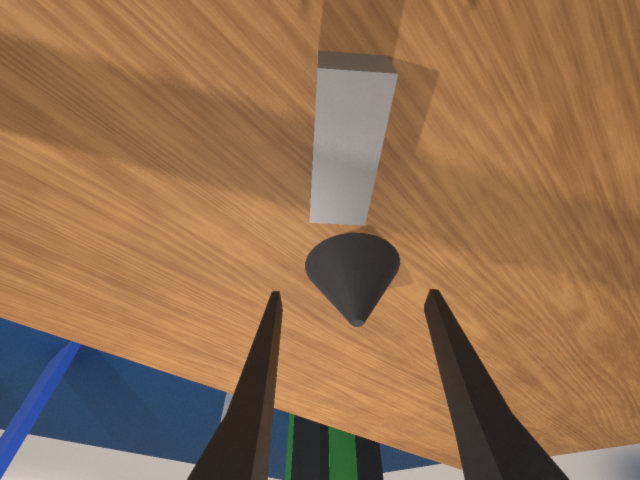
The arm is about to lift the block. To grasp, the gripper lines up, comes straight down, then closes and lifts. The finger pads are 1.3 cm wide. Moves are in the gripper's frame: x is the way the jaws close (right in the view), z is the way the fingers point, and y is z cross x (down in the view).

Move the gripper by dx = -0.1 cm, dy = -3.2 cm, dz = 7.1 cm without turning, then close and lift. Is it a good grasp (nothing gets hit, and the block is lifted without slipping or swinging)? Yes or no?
Yes

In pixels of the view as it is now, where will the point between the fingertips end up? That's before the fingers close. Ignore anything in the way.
(343, 131)
